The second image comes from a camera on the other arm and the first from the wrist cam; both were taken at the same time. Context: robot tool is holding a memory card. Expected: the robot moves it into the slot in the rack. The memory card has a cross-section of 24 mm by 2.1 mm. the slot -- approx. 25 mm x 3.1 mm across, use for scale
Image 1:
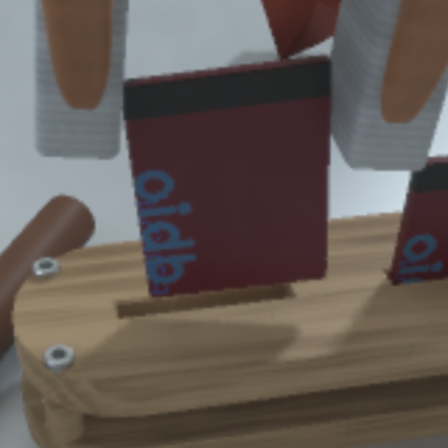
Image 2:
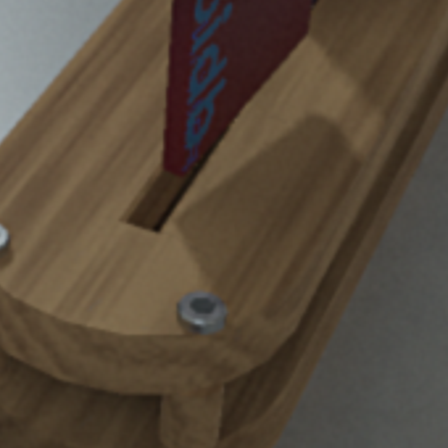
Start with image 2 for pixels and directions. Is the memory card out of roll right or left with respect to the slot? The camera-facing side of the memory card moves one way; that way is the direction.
Left
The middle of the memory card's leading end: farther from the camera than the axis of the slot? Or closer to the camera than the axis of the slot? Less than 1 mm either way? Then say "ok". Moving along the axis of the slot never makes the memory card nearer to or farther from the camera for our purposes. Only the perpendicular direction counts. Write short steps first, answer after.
Image 2: bottom at [238, 100], slot at [193, 149]
Image 1: bottom at [236, 284], slot at [204, 299]
Let g be the gap along the axis, d the offset away from image 2's camera, and s the offset to the right in image 2
s ≈ 3.5 mm
In image 2 it looks 4.9 mm out along the axis: 0.82 g + 0.58 d - 0.01 s = 4.9
In image 1 it looks 4.3 mm across the axis (right is positive): 0.84 d + 0.53 s = 4.3
Solving: g = 4.0 mm, d = 2.9 mm
Answer: Farther
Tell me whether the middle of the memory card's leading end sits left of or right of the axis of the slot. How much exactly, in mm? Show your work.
Bottom at [238, 100], slot at [193, 149]
Gap along the axis ≈ 4.0 mm
Pushed straight in, it lands at [233, 135]
Its miss has a component of 38.5 px right
Scale that way ≈ 11.03 px/mm
Offset = 38.5 / 11.03 = 3.5 mm
Answer: 3.5 mm right
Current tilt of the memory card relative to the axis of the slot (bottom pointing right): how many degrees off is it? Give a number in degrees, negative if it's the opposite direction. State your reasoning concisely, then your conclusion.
Bottom at [238, 100]
10 mm back along its center line: [246, 13]
If it were straight, that would be at [248, 6]
The difference has a component of 2.0 px left
At about 11.49 px/mm, that's 2.0 / 11.49 = 0.2 mm
Its rear end leans asin(0.2 / 10) = 1° that way, so its bottom points right
Answer: 1
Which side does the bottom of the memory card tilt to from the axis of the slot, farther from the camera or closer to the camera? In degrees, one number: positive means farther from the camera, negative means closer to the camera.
6
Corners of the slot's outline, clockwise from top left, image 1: [115, 302], [286, 282], [293, 295], [118, 316]
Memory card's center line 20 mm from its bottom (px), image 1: [229, 160]
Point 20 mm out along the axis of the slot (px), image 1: [210, 177]
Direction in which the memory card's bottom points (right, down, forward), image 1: [0.12, 0.78, 0.61]
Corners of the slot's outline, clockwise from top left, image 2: [225, 77], [256, 86], [158, 230], [124, 219]
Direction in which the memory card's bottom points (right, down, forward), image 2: [0.01, 0.79, 0.61]
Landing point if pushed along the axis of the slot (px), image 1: [235, 307]
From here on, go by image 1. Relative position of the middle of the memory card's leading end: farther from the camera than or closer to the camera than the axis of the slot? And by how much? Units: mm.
1.3 mm closer
